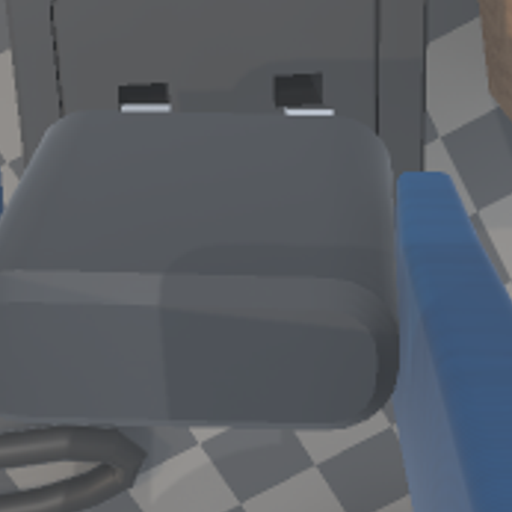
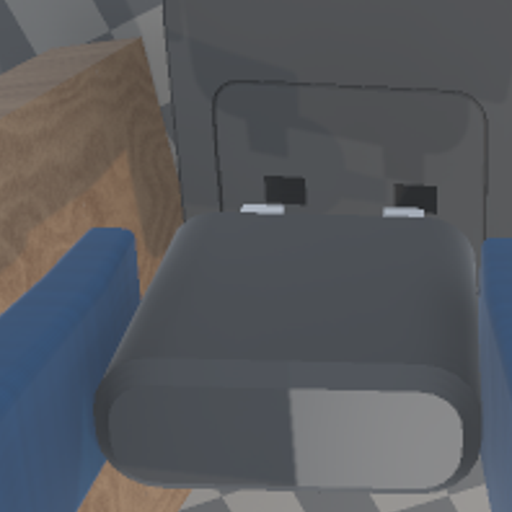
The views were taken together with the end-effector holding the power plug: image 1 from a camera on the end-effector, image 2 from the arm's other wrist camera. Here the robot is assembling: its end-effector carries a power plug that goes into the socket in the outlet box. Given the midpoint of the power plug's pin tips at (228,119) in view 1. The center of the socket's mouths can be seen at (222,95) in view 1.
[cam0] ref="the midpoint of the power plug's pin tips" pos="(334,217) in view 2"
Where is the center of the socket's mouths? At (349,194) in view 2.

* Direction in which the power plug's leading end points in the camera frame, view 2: [0.01, -0.46, 0.89]
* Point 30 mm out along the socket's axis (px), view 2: (296,265)
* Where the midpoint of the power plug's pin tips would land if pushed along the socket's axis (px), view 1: (221,94)
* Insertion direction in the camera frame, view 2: [0.19, -0.44, 0.88]
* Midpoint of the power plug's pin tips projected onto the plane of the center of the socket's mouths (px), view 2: (350,195)
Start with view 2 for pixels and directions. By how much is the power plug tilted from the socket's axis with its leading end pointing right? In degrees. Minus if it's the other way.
-11
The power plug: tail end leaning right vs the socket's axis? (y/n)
Yes
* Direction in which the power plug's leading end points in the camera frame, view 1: [0.01, -0.46, 0.89]
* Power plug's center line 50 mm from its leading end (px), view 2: (301,370)
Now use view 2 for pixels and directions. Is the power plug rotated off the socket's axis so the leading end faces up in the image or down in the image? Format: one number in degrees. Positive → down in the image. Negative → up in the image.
-1
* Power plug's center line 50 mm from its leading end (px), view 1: (189,288)
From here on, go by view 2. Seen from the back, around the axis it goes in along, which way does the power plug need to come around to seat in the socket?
Counterclockwise
